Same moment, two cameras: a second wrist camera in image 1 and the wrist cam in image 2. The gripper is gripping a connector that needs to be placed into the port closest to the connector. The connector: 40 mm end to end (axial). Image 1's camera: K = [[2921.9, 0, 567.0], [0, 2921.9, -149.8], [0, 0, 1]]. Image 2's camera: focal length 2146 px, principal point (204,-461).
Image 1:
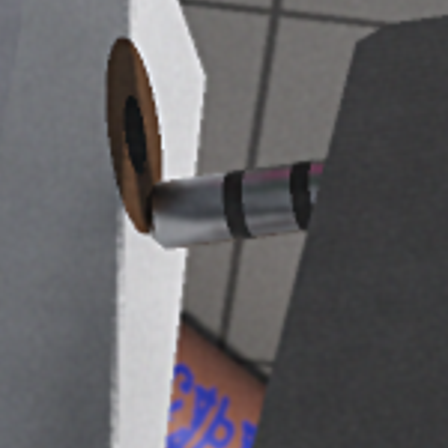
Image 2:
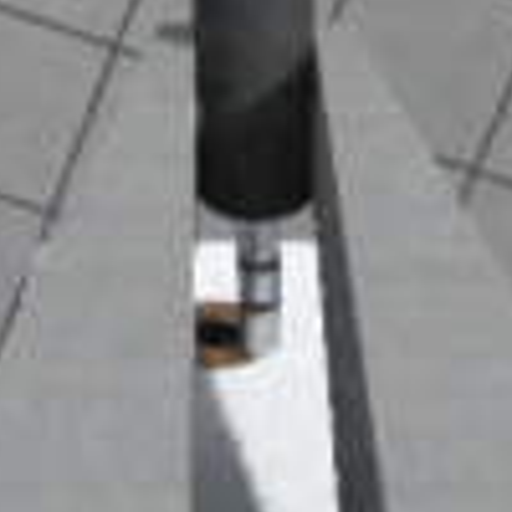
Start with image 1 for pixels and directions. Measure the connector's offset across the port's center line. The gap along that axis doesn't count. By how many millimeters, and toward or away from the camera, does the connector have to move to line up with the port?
0.9 mm toward the camera.
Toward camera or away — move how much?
0.9 mm toward the camera.
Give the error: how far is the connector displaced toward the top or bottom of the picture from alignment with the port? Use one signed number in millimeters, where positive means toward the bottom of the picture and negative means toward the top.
+4.2 mm
